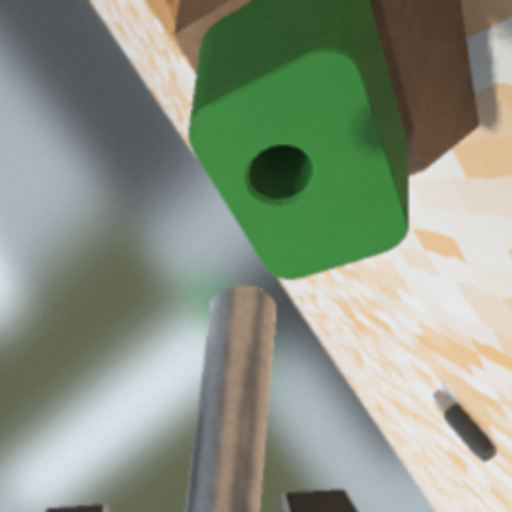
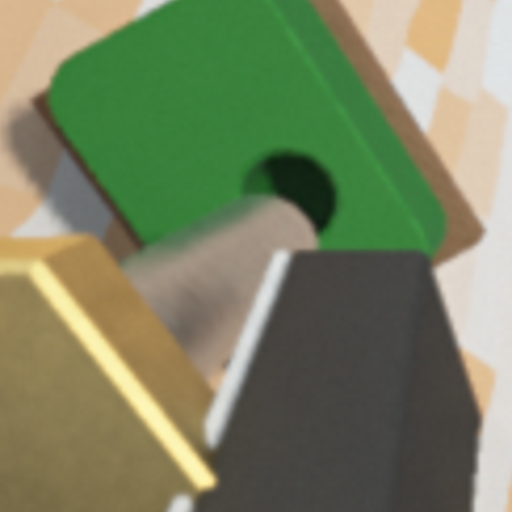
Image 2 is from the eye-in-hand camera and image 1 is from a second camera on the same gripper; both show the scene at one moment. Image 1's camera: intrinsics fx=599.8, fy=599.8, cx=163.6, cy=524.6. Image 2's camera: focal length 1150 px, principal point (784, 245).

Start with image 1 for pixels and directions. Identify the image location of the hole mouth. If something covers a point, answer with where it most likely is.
(280, 176)
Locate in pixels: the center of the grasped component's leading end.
(243, 303)
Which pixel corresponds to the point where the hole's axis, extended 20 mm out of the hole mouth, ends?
(273, 271)
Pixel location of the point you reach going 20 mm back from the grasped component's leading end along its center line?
(231, 415)
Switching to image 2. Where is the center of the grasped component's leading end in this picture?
(263, 246)
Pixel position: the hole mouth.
(287, 199)
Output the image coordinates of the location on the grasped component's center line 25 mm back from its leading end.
(175, 311)
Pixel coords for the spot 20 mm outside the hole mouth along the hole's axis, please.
(236, 232)
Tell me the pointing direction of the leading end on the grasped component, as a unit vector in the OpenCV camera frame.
[-0.17, -0.20, 0.97]
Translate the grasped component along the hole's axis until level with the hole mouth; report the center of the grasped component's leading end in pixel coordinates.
(325, 200)
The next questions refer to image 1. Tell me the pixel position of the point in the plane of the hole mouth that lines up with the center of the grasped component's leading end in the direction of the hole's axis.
(255, 174)
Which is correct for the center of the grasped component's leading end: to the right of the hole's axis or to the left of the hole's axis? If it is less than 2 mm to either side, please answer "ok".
left
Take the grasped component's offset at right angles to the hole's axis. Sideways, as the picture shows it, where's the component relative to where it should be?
Too far left
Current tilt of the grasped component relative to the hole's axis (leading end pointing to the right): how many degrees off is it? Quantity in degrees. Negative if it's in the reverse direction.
0
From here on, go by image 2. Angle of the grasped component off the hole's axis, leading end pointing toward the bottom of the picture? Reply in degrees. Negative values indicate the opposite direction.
0
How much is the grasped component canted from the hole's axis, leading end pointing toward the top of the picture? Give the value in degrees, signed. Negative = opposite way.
0
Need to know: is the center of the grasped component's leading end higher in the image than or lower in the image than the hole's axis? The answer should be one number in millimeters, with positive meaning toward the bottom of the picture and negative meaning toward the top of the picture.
0.2
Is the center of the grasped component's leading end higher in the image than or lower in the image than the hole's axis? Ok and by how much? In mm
0.2 mm lower
